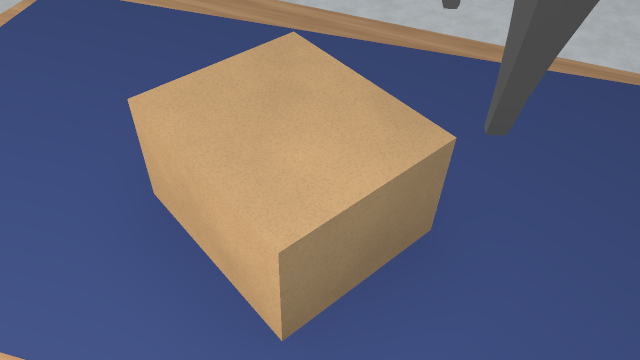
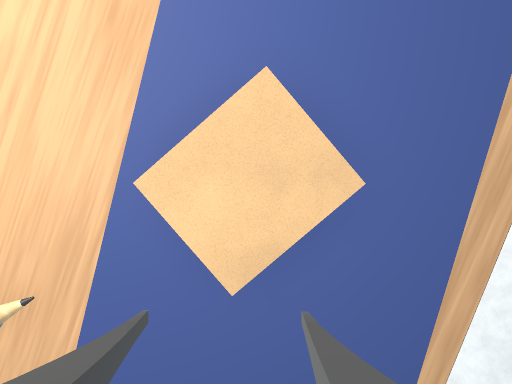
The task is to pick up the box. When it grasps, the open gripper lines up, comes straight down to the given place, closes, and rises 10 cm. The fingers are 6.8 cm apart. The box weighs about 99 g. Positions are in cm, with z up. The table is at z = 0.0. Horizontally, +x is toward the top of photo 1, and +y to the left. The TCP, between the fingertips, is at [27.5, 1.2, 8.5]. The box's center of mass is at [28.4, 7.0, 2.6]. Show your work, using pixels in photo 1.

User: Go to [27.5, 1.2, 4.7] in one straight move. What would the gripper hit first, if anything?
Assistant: Path of the gripper's tip: [468, 61] to [445, 149]
Height above the table: 8.5 cm to 4.7 cm
Nothing is in the way.
Answer: Nothing
